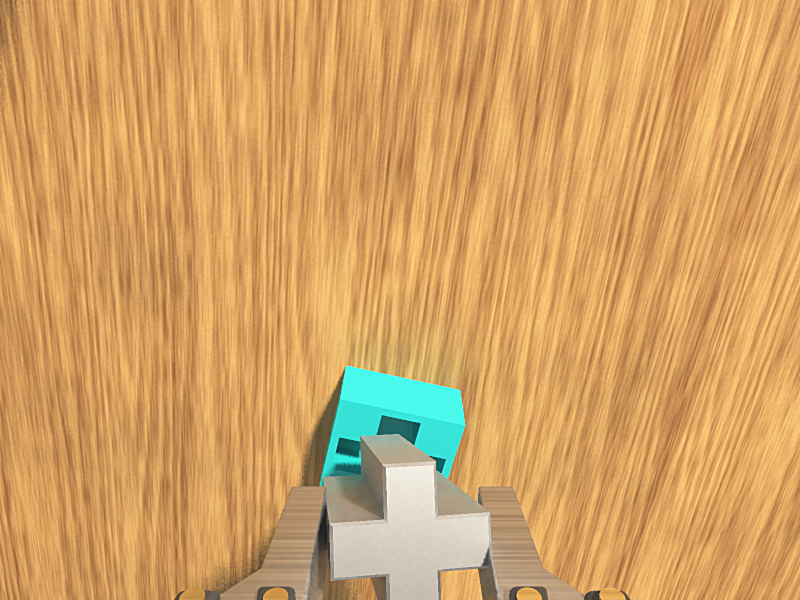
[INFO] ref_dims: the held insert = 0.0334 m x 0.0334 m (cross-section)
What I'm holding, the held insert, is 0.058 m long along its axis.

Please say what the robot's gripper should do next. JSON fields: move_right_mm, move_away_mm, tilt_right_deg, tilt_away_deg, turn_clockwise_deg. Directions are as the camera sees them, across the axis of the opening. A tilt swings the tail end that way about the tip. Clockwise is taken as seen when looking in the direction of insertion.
{"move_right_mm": 1.9, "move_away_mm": 3.5, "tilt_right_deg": -7, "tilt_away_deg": 29, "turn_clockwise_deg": 14}
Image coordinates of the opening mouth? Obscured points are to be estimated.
(388, 464)
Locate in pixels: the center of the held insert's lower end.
(380, 492)
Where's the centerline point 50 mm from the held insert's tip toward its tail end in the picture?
(406, 536)
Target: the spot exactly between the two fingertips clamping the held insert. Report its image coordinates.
(402, 520)
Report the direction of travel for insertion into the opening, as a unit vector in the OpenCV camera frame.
[0.01, -0.39, 0.92]
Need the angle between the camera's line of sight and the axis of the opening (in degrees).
36.6°
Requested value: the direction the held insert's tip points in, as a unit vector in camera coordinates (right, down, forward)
[-0.14, 0.09, 0.99]
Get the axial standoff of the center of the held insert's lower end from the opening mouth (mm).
18.5 mm
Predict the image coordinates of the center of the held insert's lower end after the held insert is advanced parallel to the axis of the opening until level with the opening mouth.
(383, 454)
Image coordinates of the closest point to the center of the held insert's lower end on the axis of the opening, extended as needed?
(387, 502)
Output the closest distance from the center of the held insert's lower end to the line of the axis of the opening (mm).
4.0 mm
